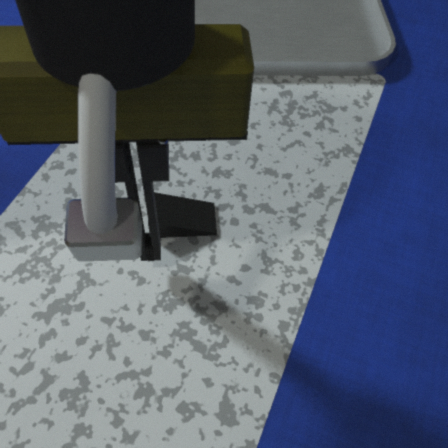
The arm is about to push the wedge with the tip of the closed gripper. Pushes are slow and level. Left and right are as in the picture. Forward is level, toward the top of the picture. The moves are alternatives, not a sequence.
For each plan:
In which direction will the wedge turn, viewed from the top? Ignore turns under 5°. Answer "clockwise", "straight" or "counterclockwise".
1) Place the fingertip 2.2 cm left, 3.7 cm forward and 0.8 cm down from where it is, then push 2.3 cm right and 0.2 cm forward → straight
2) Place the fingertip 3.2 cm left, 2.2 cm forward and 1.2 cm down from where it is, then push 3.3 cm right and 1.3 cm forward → straight
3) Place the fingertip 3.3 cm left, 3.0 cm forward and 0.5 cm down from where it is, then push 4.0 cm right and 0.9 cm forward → straight
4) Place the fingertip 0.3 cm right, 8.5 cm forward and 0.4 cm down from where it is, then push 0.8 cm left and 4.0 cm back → counterclockwise
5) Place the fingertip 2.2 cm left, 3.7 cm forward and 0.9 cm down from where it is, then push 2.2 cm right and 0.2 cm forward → straight
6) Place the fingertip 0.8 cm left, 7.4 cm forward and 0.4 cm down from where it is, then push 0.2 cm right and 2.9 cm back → counterclockwise
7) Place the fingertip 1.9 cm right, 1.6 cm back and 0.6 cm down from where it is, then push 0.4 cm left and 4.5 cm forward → straight
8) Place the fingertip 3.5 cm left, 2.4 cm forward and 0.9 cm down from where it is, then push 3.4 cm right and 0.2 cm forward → counterclockwise
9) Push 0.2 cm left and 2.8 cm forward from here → clockwise
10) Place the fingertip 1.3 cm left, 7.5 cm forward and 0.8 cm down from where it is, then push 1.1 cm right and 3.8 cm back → counterclockwise
